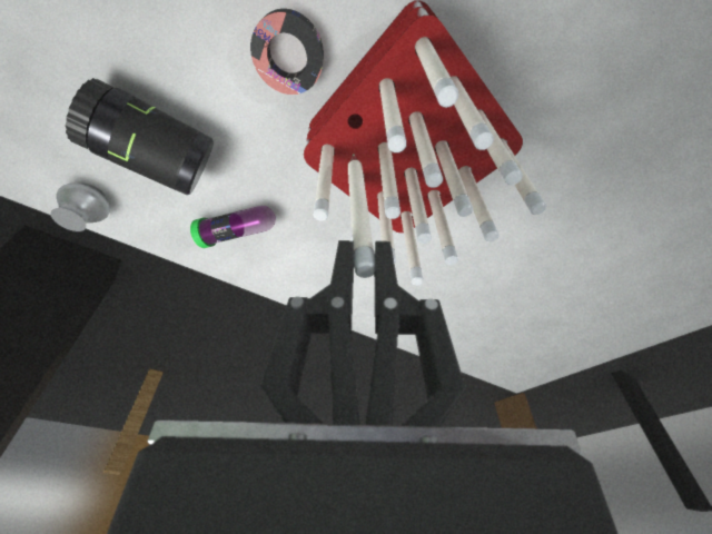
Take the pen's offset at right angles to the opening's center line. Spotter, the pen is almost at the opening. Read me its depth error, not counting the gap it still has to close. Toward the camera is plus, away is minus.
-14 mm
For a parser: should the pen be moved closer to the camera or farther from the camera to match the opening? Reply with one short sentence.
It should be moved closer to the camera.
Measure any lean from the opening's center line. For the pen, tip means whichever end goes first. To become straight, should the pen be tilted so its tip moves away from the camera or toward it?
It should be tilted so its tip moves toward the camera.
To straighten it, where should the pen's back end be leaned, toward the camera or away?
It should be leaned away from the camera.
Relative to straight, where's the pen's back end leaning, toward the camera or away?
It's leaning toward the camera.
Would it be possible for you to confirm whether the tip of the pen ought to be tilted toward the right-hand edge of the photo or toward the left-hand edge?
It ought to be tilted toward the right-hand edge.
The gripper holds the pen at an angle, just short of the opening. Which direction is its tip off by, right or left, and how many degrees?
Left, 2 degrees
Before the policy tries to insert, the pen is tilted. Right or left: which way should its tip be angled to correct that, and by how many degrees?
Right, 2 degrees
